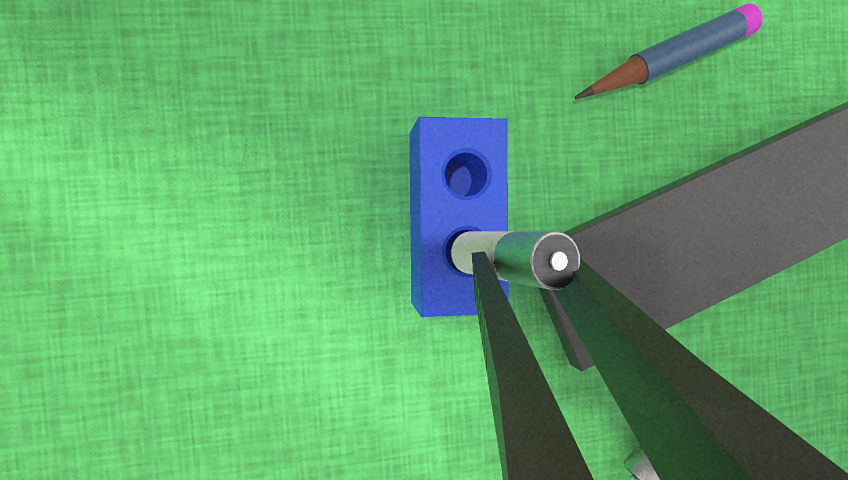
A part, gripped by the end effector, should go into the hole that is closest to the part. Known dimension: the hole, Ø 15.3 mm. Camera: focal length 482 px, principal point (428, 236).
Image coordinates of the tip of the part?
(470, 252)
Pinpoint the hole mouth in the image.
(467, 251)
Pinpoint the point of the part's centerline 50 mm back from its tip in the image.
(556, 260)
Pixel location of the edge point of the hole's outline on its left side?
(446, 251)
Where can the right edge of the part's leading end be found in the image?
(489, 252)
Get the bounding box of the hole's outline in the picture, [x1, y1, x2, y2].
[446, 229, 488, 273]
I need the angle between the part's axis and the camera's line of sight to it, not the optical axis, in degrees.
25°
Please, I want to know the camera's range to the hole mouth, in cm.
16.9 cm
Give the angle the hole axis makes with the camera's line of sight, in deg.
13°
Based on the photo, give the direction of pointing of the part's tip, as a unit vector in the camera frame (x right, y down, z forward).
[-0.34, -0.01, 0.94]
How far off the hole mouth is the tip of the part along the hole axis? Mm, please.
Hard to tell from nearly end-on: probably 0 to 10 mm. A side view would help.
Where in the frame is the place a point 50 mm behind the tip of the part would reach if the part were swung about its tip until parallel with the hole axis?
(519, 264)
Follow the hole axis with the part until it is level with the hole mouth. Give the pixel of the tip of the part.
(467, 251)
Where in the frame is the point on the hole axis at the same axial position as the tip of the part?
(470, 252)
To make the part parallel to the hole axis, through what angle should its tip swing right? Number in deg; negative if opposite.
11
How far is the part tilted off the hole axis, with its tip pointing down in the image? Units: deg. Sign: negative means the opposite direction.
1
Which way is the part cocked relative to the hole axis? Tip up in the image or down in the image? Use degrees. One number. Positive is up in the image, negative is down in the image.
-1
